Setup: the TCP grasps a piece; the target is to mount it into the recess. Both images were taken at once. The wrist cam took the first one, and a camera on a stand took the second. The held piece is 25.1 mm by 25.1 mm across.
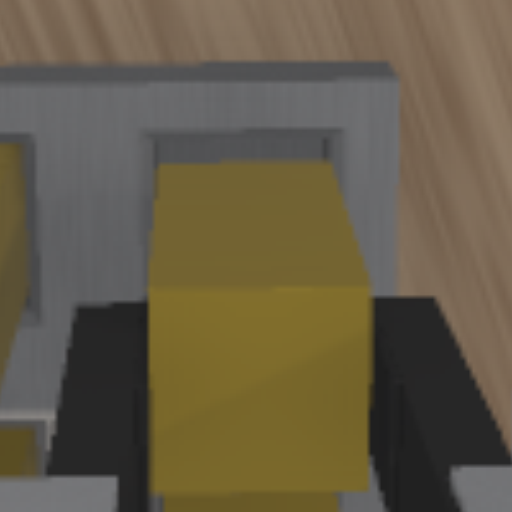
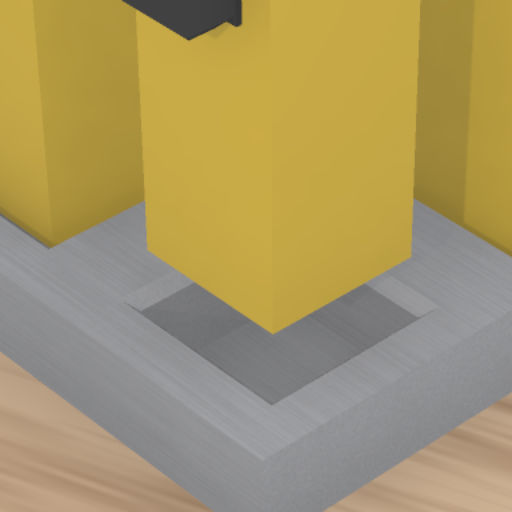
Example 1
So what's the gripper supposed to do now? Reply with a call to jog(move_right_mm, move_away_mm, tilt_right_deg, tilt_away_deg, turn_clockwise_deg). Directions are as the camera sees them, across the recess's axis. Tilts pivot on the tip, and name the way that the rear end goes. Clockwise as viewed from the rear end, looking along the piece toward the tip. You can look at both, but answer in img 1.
jog(0.0, 0.0, 0, 0, 0)
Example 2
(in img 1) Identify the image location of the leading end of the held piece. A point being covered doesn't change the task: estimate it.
[244, 244]
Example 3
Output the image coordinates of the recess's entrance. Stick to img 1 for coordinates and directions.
[243, 227]
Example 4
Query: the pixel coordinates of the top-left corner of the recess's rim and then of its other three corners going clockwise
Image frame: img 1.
[152, 143], [332, 140], [330, 309], [156, 312]
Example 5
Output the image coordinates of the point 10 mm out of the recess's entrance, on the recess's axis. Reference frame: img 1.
[245, 247]
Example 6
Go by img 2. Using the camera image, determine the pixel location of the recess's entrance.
[279, 303]
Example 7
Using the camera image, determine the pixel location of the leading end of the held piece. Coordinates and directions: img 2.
[279, 253]
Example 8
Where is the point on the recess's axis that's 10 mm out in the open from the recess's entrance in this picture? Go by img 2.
[278, 243]
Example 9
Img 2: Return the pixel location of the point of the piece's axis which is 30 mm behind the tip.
[278, 62]
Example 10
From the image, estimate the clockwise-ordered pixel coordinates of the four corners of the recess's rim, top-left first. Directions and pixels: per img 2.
[140, 299], [285, 221], [418, 306], [272, 391]
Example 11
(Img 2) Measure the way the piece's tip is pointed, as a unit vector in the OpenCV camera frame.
[-0.03, 0.77, 0.63]
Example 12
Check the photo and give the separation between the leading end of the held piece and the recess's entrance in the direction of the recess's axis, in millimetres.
8.3 mm
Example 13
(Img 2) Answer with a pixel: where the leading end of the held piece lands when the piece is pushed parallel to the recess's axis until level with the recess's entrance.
[279, 302]
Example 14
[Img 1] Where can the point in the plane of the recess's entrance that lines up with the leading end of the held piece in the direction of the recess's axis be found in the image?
[242, 227]
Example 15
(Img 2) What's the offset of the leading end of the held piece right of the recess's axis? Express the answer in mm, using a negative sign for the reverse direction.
0.0
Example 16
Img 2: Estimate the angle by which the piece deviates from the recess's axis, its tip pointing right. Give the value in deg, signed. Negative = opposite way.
-0.2
